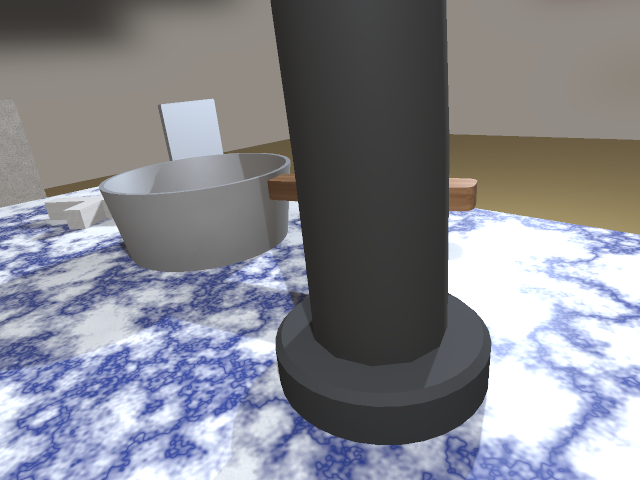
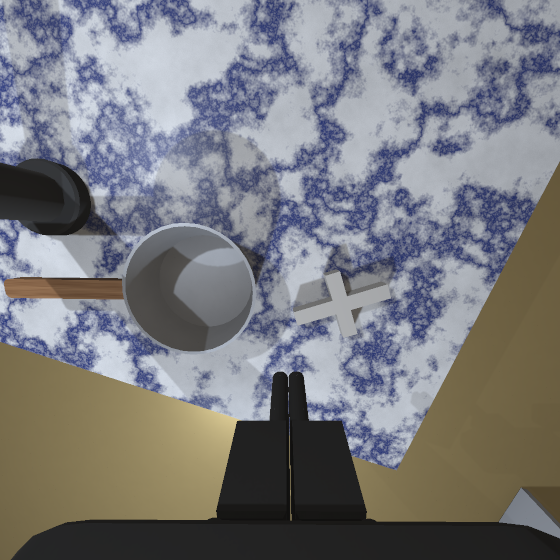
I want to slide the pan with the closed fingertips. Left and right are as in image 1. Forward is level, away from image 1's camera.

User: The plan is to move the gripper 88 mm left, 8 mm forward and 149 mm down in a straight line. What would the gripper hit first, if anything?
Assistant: Nothing
